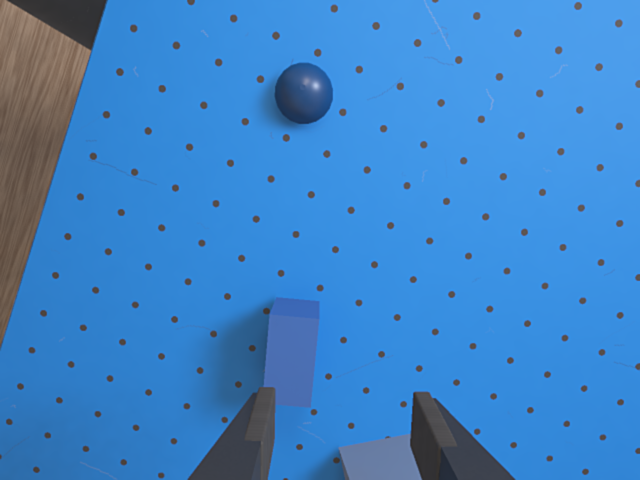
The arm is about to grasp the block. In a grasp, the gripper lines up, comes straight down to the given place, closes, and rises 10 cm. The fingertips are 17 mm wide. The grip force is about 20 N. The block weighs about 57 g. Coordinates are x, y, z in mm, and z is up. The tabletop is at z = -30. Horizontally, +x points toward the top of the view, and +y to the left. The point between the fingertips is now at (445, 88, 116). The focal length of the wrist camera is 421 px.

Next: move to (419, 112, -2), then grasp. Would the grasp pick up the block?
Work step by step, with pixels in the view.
Open fingertips: (257, 351) and (330, 353)
Their height above the table: 28 mm
Way in: clear.
The fingers overlap it by 11 mm from their tips.
Width at the pads: 29 mm
Once gripped, the pads press on it head-on.
Weight: about 57 g
Center of mass: (292, 349), 1 mm horizontally from the middle of where it's gripped
The pads can hold that.
Answer: Yes

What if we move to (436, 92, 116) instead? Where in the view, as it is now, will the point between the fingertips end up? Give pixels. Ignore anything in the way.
(331, 440)

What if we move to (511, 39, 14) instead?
(422, 203)
